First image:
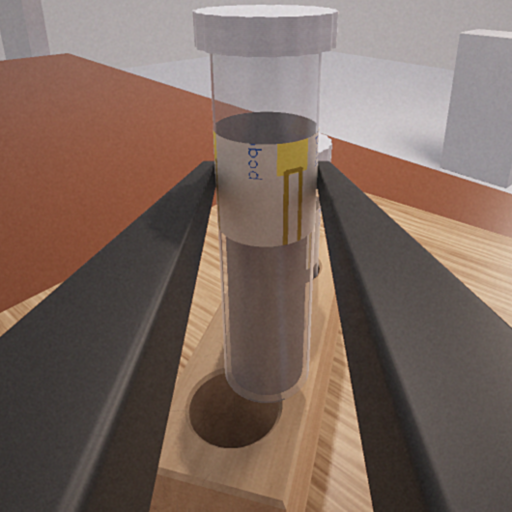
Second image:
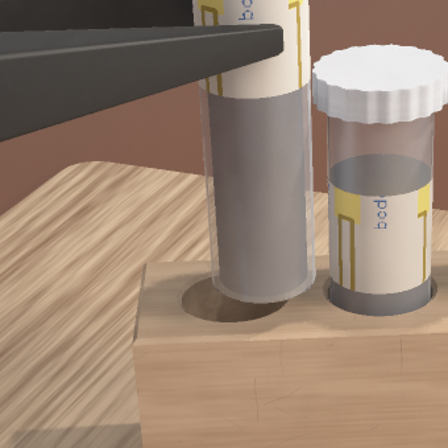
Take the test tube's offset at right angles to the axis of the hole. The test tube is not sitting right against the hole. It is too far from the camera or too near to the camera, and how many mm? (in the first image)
Too far from the camera, by 5.4 mm.
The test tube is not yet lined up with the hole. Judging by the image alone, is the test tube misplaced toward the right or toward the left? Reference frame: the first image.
Toward the right
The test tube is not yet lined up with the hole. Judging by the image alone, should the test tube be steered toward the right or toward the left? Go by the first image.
Toward the left
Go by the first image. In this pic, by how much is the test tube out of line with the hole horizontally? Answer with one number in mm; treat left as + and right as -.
-10.8 mm
